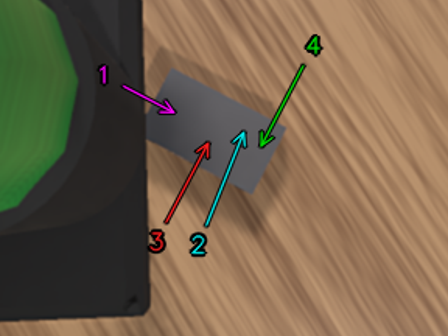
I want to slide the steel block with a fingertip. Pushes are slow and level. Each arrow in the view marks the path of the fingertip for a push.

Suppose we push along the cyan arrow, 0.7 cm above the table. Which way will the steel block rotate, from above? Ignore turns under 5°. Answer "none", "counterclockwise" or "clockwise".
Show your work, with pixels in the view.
The push goes from (206, 225) to (243, 132).
In the view, it goes mostly up.
The center of mass is at (212, 132).
The push's line passes right of the center of mass.
Pushing up, right of the center of mass, turns it counterclockwise.
Answer: counterclockwise
